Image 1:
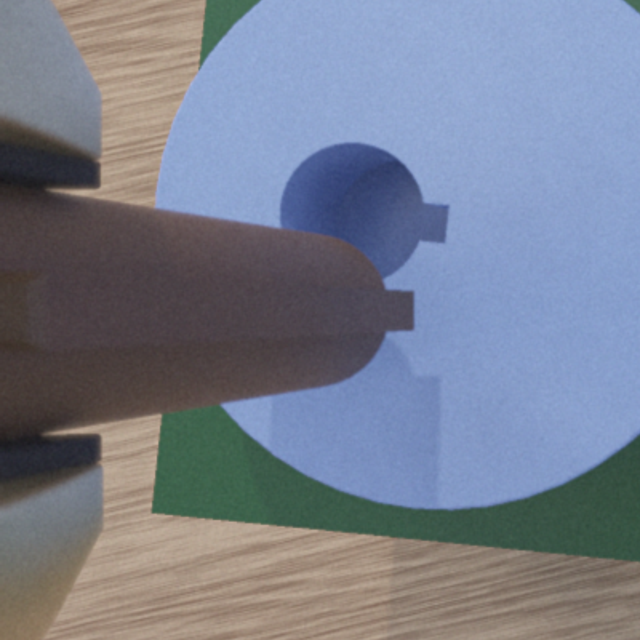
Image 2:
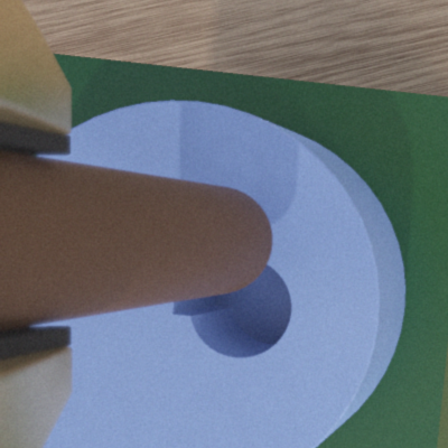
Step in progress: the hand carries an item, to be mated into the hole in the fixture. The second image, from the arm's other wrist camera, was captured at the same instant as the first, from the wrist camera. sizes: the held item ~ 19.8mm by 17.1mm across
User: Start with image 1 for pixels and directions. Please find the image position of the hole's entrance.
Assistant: (352, 214)
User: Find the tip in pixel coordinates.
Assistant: (314, 310)
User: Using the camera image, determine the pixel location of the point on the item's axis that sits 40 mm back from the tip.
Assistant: (108, 311)
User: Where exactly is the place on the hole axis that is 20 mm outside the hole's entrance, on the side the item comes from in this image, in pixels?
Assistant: (280, 198)
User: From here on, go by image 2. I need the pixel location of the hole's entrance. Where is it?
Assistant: (240, 307)
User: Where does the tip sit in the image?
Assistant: (220, 240)
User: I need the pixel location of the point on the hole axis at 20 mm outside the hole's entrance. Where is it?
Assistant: (189, 318)
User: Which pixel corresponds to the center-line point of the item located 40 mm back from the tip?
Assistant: (75, 240)
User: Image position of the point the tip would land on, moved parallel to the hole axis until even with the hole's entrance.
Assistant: (243, 240)
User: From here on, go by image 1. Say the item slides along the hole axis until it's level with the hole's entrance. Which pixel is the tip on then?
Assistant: (348, 310)
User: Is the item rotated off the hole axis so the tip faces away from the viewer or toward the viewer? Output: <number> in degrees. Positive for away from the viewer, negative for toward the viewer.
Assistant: 0
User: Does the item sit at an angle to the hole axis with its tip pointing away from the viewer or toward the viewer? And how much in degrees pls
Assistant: 0 deg
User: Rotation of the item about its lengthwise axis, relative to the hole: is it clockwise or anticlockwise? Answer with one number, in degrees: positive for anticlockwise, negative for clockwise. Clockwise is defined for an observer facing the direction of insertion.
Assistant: 6
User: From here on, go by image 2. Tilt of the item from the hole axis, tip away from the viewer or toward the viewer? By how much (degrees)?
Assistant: 0 deg
